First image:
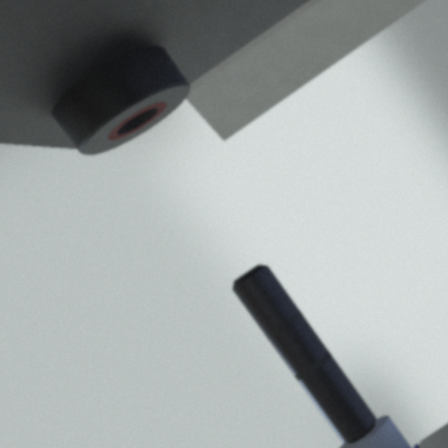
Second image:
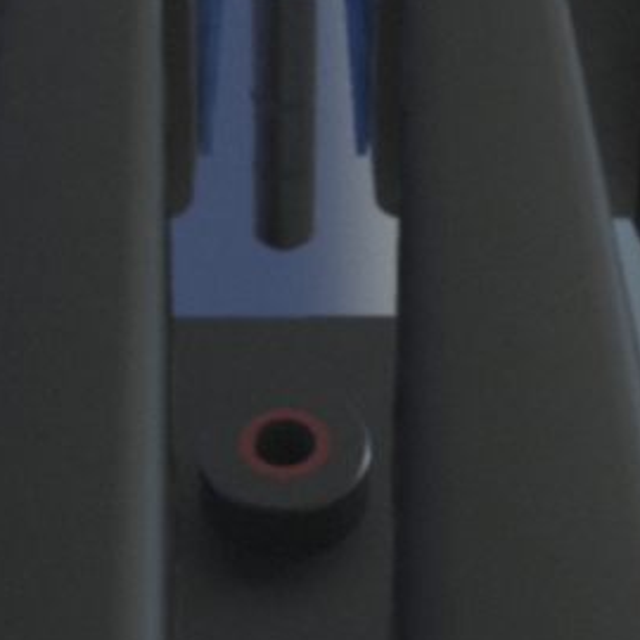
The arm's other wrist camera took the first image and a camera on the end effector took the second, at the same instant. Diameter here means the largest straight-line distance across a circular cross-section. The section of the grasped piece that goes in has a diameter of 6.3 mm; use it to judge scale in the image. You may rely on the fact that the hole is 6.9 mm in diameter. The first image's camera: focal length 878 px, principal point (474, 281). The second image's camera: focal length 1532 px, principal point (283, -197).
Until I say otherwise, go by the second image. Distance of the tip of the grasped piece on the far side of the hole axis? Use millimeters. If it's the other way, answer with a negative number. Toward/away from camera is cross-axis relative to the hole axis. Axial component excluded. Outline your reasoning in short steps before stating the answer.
The second image: tip at (283, 236), hole at (284, 442)
The first image: tip at (246, 272), hole at (137, 121)
Let g be the gap along the axis, d the offset away from the second image's camera, and s the offset to the right in the second image
s ≈ 0.2 mm
In the second image it looks 18.9 mm out along the axis: 0.72 g + 0.7 d = 18.9
In the first image it looks 25.8 mm out along the axis: 0.98 g + 0.22 d + 0.05 s = 25.8
Solving: g = 26.3 mm, d = -0.1 mm
Final answer: -0.1

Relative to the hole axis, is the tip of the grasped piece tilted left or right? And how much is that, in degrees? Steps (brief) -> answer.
Tip at (283, 236)
20 mm back along its center line: (283, 62)
If it were straight, that would be at (281, 62)
The difference has a component of 2.2 px right
At about 10.54 px/mm, that's 2.2 / 10.54 = 0.2 mm
Its back end leans asin(0.2 / 20) = 1° that way, so its tip points left
Final answer: 1° left

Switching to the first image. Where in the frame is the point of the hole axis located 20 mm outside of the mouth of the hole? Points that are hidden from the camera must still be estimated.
(221, 235)

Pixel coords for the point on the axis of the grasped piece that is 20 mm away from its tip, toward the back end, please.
(324, 381)

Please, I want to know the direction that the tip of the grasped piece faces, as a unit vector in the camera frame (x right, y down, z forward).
[-0.56, -0.82, -0.13]

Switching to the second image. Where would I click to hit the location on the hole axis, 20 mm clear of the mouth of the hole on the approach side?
(282, 289)

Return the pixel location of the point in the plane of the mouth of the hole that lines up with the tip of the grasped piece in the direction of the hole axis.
(286, 442)

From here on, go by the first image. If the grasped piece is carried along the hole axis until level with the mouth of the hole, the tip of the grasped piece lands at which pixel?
(136, 121)
